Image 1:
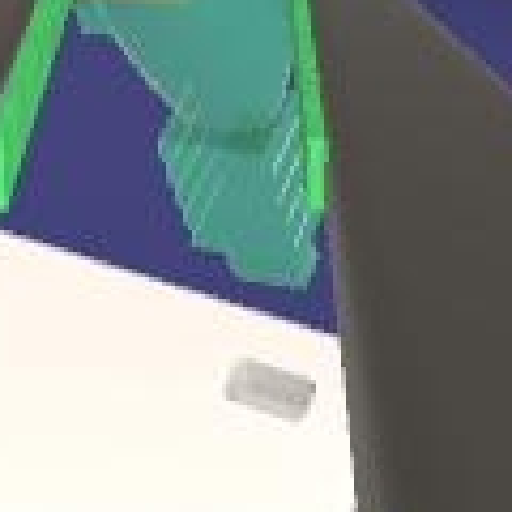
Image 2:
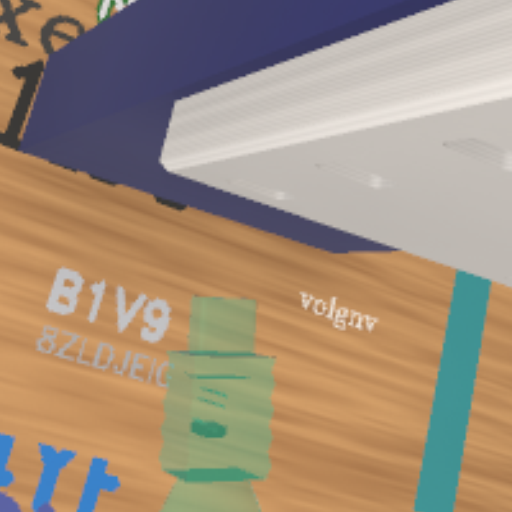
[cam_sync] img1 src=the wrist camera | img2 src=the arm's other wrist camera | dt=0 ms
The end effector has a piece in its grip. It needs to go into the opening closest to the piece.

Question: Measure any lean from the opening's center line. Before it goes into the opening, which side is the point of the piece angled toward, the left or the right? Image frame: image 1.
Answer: It's angled toward the right.
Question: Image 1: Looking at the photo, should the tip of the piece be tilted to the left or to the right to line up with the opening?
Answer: To the left.
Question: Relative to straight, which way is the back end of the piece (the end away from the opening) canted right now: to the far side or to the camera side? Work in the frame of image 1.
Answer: Far side
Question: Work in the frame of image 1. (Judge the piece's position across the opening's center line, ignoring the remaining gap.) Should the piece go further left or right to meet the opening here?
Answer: left
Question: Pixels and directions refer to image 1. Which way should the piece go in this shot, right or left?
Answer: It should go left.
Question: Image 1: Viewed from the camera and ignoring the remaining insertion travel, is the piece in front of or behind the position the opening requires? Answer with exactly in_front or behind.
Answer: behind
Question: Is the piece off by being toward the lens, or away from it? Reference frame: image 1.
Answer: Away from the lens, 5.2 mm.
